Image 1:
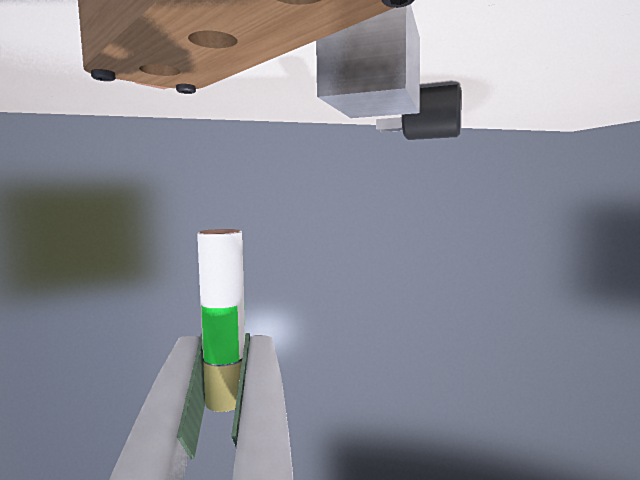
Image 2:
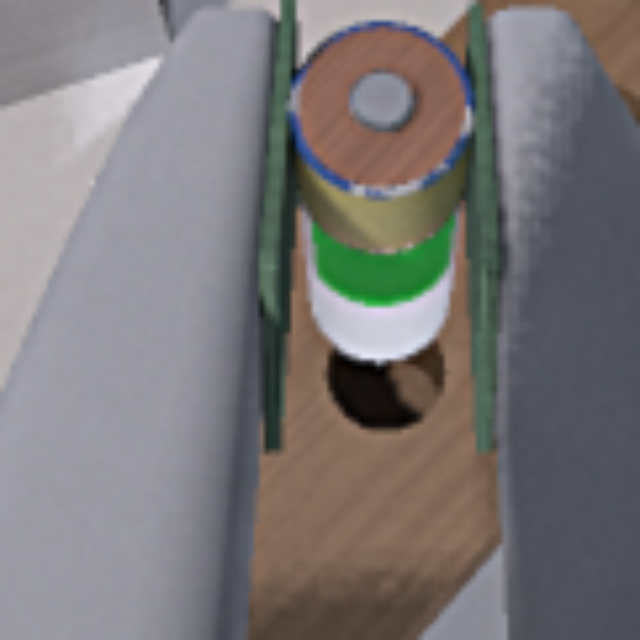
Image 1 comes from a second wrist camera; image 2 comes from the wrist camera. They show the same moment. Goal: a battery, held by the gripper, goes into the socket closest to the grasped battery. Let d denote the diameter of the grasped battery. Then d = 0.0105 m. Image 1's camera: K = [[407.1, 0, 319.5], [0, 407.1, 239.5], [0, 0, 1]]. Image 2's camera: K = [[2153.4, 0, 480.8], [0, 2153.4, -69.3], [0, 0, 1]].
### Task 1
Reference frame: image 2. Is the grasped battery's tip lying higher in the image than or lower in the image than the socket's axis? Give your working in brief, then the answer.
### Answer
Tip at [380, 292], socket at [386, 371]
Gap along the axis ≈ 45.0 mm
Pushed straight in, it lands at [384, 402]
Its miss has a component of 30.7 px toward the bottom of the picture
Scale that way ≈ 10.62 px/mm
Offset = 30.7 / 10.62 = 2.9 mm
So: lower
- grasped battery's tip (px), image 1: [219, 230]
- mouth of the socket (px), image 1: [213, 39]
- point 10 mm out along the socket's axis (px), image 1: [215, 83]
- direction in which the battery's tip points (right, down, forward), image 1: [-0.01, -0.99, -0.13]
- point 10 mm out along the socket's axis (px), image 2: [385, 350]
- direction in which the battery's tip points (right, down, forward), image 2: [-0.05, 0.39, 0.92]
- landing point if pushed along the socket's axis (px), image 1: [210, 35]
